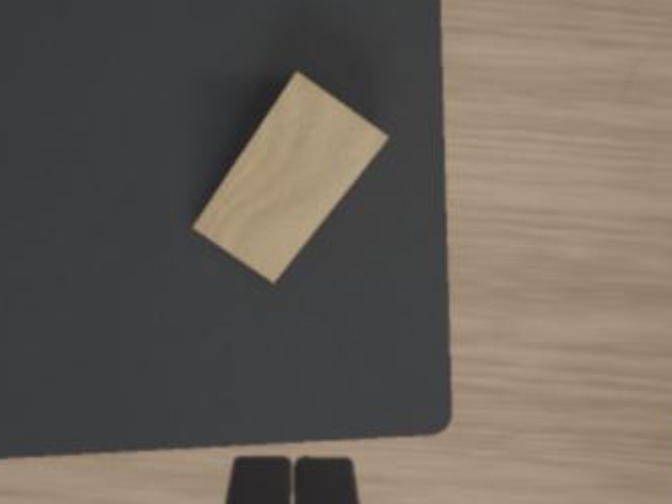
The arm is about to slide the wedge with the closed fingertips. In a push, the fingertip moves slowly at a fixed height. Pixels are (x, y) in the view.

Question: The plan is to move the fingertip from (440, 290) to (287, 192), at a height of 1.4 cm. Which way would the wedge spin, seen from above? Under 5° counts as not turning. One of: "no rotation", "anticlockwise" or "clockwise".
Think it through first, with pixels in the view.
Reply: In the view, it goes mostly left.
The center of mass is at (299, 162).
The push's line passes below the center of mass.
Pushing left, below the center of mass, turns it clockwise.
Answer: clockwise
